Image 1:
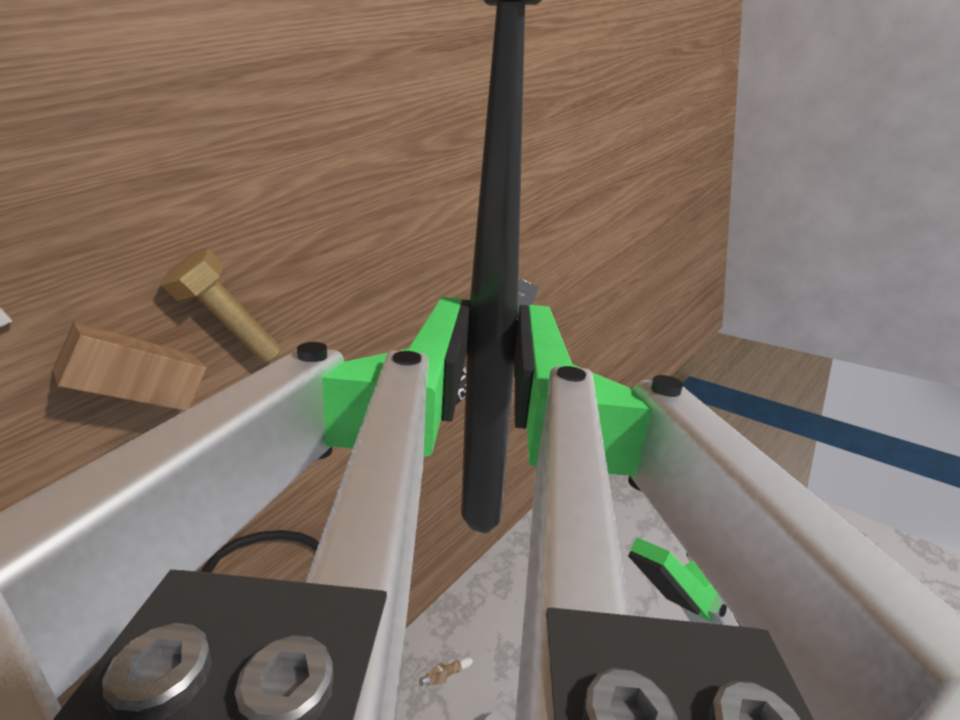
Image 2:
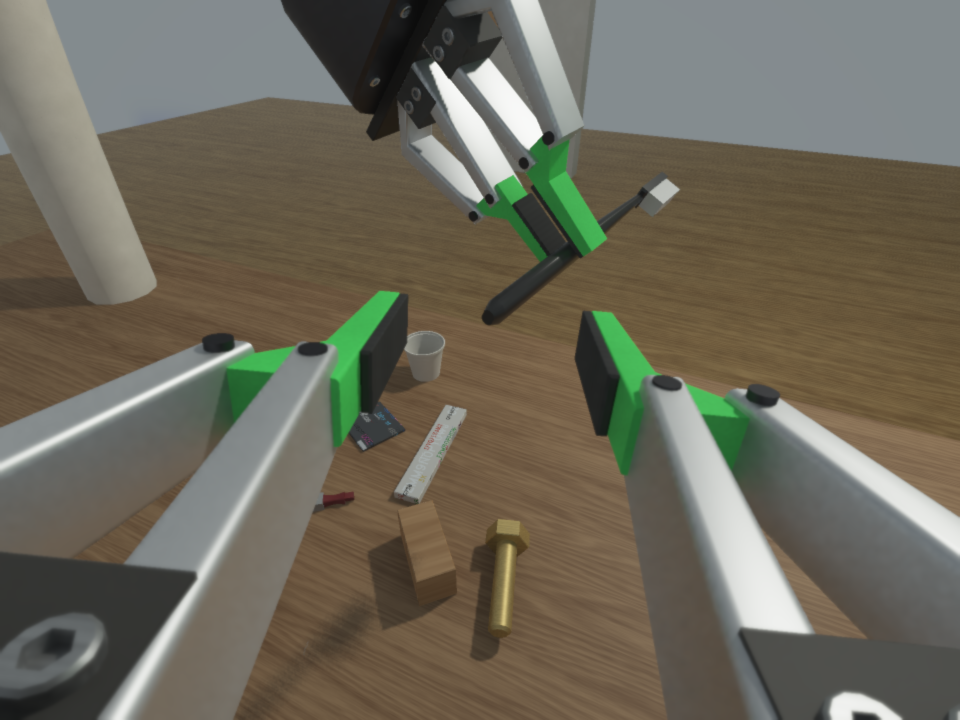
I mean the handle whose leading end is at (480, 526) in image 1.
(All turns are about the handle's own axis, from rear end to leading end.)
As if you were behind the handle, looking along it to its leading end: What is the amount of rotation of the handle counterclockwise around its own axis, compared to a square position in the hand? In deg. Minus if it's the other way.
-17
